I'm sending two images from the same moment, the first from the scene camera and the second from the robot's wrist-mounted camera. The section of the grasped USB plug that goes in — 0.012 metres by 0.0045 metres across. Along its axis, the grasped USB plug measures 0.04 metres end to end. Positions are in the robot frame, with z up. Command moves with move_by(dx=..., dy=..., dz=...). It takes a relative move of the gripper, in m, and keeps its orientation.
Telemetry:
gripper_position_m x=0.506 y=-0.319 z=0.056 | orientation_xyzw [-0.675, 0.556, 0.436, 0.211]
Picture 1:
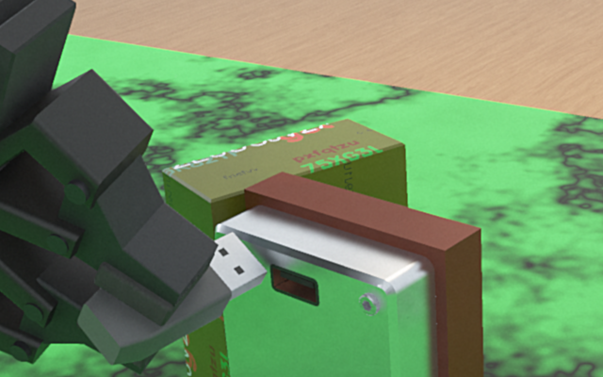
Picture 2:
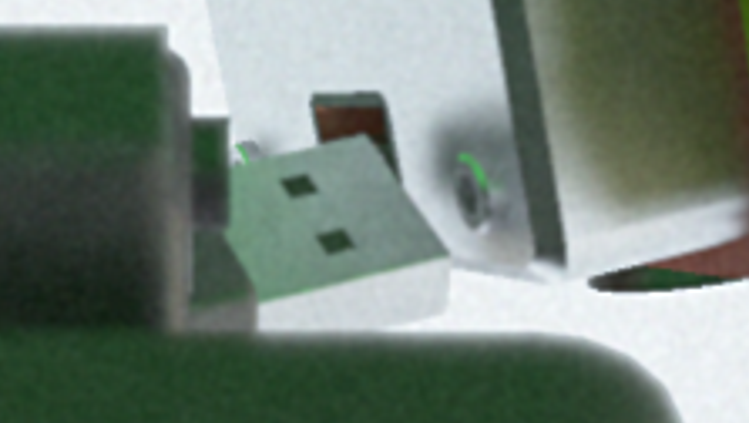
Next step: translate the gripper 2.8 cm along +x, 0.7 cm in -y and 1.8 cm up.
move_by(dx=0.028, dy=-0.007, dz=0.018)
